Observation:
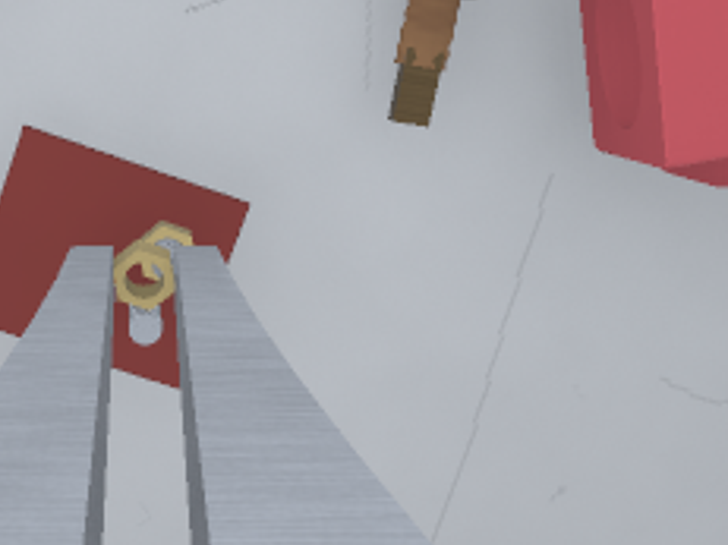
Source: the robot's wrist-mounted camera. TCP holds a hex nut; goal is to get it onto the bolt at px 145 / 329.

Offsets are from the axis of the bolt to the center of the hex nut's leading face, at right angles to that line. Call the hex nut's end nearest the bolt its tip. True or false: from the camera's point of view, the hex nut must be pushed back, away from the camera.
True
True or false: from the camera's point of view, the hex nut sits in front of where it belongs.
True
